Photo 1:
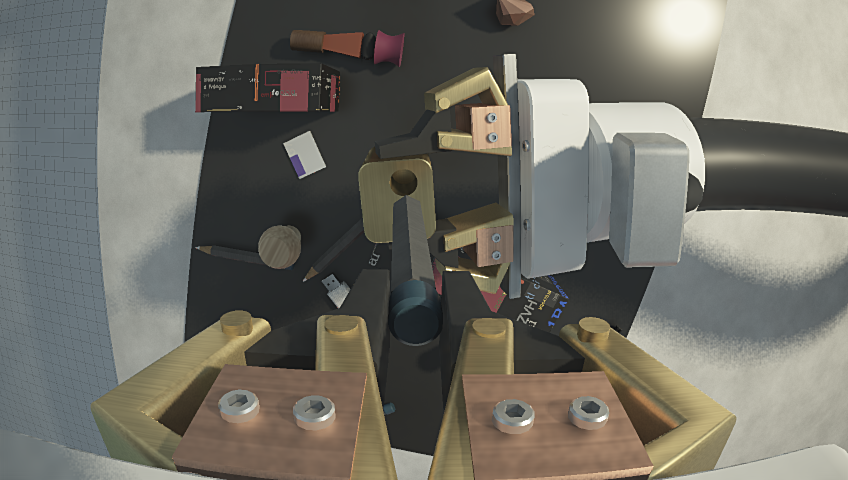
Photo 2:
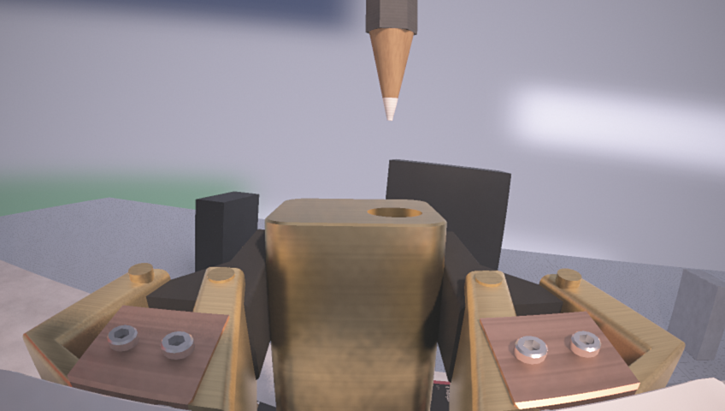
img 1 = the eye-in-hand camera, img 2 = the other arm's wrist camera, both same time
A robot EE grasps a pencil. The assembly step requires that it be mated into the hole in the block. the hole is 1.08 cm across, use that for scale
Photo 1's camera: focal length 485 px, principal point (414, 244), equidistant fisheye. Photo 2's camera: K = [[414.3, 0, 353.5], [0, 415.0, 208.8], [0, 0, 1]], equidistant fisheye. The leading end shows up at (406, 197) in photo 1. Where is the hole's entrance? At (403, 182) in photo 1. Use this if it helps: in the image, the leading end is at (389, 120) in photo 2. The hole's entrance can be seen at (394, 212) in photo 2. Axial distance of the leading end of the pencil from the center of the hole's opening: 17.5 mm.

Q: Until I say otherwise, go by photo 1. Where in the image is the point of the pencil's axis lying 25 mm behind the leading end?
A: (407, 217)
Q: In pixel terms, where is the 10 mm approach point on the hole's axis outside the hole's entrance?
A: (403, 188)
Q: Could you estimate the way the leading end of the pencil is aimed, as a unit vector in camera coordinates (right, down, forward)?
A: [-0.03, -0.33, 0.94]
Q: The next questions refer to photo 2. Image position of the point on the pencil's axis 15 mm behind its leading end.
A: (391, 41)
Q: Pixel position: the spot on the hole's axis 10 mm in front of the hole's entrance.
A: (396, 160)
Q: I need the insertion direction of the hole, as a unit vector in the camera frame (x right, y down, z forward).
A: [-0.01, 0.99, 0.17]
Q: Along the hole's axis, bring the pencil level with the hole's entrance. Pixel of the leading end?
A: (387, 213)
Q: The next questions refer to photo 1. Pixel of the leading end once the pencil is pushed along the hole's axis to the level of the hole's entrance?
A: (406, 186)
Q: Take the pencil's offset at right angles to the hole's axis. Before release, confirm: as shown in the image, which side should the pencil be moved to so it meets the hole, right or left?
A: Left
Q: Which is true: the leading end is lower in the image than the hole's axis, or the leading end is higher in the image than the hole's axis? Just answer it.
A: lower
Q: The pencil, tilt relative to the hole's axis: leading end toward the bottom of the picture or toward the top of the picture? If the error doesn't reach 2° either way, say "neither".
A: neither
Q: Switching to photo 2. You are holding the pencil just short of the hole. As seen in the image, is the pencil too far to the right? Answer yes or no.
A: No
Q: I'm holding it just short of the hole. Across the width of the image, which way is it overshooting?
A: To the left.
